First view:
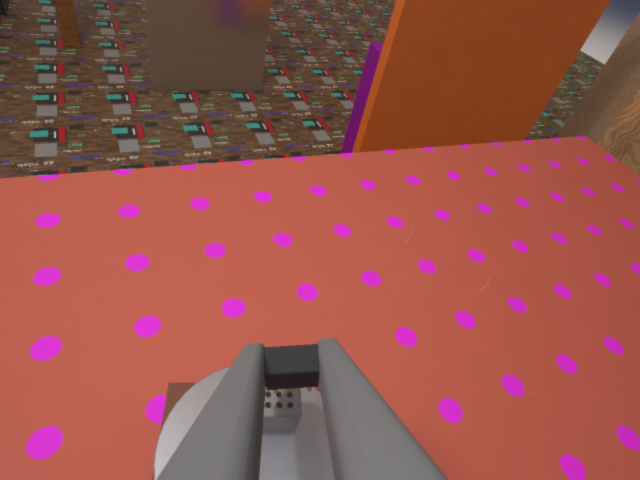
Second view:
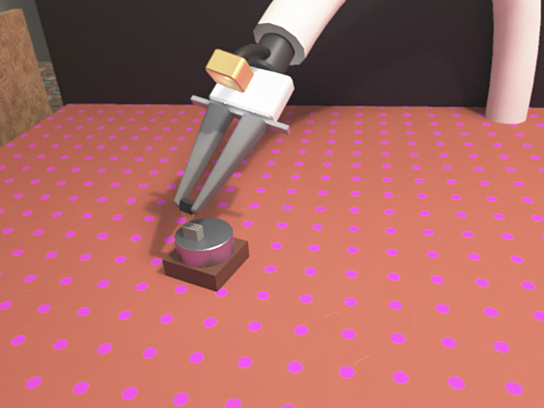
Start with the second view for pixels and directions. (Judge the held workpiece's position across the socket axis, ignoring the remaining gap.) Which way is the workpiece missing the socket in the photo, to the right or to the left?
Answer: It's missing it to the left.
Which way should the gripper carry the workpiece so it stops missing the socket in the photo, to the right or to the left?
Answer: It should carry it to the right.
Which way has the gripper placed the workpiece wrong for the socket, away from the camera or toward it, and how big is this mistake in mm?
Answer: Away from the camera, 2.7 mm.
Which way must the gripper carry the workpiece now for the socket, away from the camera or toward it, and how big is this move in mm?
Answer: Toward the camera, 2.7 mm.
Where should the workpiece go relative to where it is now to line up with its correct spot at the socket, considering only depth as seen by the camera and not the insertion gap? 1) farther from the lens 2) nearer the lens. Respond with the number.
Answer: 2
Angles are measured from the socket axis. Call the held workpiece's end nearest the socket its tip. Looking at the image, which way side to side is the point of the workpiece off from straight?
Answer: Left
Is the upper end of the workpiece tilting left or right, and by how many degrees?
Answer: Right, 11 degrees
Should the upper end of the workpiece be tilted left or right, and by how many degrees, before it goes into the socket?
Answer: Left, 11 degrees
